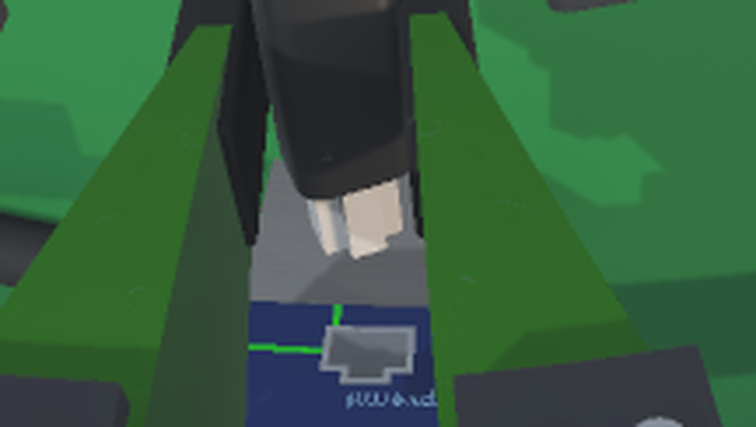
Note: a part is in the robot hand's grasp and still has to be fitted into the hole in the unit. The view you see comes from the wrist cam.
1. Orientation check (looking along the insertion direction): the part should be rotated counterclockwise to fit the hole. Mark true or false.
False
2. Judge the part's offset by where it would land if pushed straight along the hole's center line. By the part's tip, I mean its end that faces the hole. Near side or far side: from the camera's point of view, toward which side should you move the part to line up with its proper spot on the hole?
Near side
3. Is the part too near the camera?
No
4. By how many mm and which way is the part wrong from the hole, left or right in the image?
1 mm right
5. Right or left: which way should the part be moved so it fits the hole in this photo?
left
